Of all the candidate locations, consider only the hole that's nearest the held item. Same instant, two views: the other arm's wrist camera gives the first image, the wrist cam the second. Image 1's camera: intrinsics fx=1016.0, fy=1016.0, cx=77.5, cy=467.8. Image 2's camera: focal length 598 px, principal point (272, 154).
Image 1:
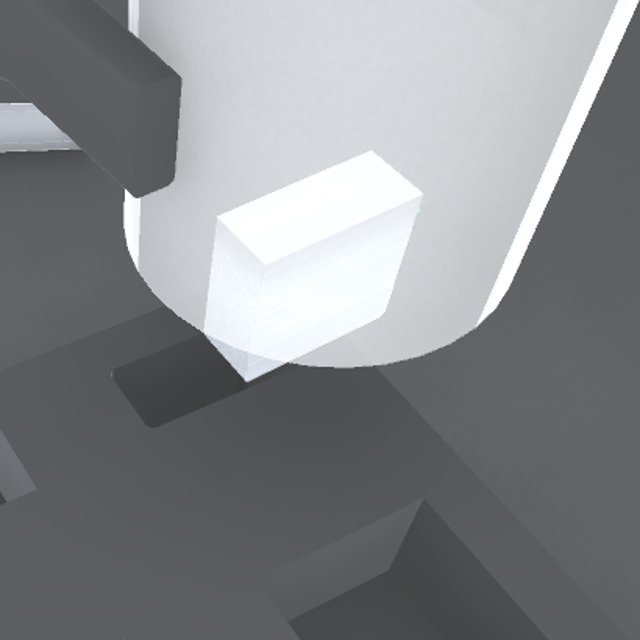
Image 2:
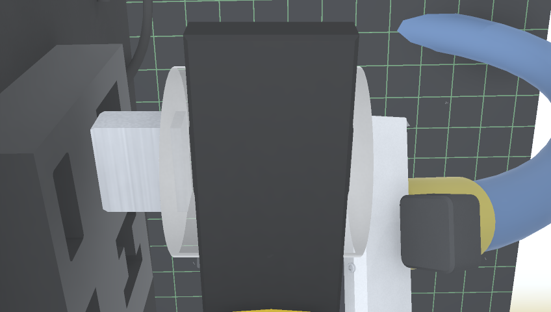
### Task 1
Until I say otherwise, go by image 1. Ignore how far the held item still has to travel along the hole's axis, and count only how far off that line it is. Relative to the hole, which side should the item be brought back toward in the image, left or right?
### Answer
Left
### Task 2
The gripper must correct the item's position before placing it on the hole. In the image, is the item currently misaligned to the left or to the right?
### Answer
To the right
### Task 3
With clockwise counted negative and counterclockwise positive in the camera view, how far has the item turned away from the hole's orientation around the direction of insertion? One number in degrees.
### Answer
+2.3°
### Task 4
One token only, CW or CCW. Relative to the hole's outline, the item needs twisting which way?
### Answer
CW
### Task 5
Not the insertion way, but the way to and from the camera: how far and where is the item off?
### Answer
3.2 mm too far from the camera
